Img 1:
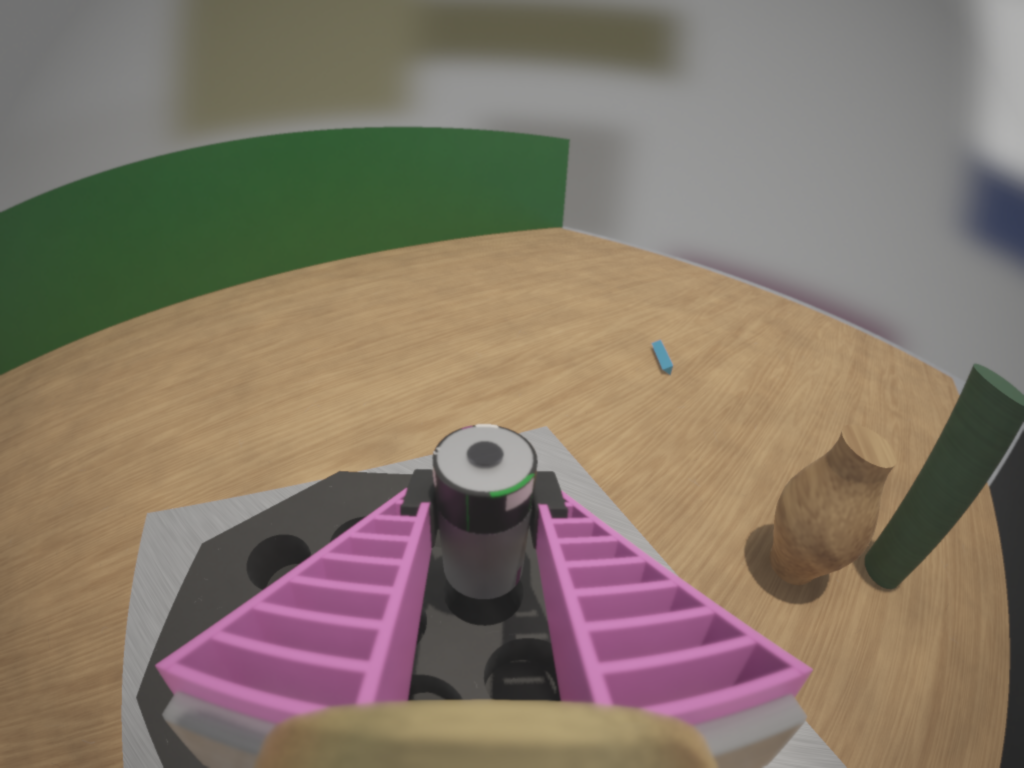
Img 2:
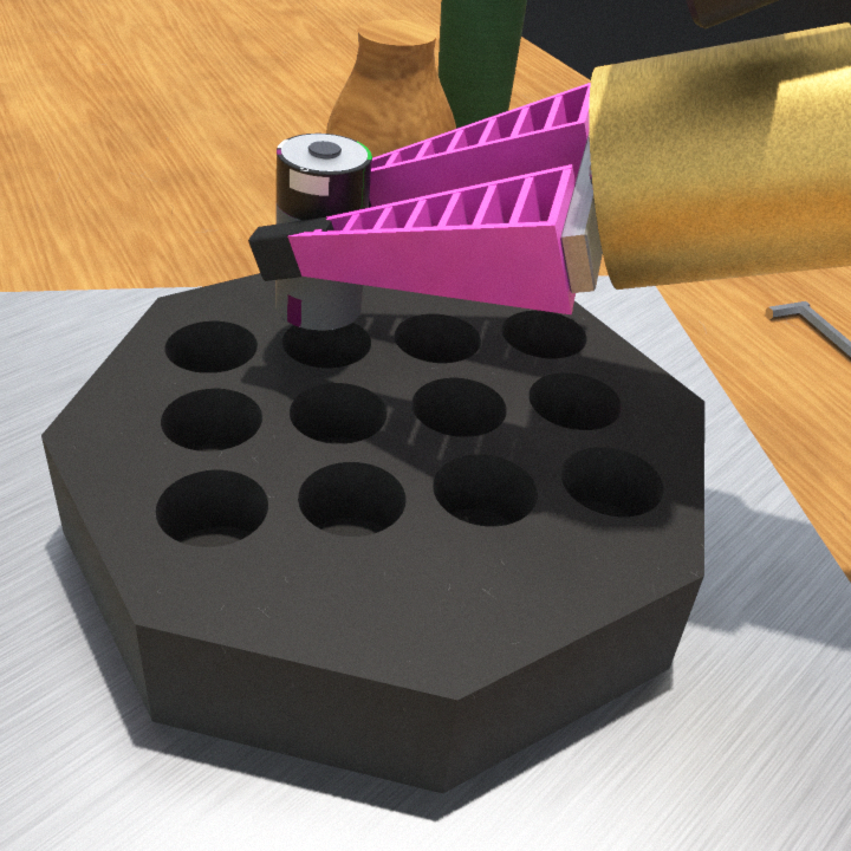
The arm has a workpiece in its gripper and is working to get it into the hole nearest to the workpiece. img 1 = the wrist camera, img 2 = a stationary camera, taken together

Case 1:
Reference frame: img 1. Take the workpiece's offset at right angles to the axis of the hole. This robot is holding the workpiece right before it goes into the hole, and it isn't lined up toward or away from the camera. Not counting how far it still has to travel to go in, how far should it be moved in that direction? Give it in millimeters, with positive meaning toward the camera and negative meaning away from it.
+2.8 mm
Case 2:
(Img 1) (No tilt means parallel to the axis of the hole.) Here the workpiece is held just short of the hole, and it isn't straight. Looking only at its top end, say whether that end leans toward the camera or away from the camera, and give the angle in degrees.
Toward the camera, 2°
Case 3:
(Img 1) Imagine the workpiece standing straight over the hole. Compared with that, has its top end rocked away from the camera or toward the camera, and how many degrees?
Toward the camera, 2 degrees.
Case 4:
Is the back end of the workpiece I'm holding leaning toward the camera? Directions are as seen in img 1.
Yes.
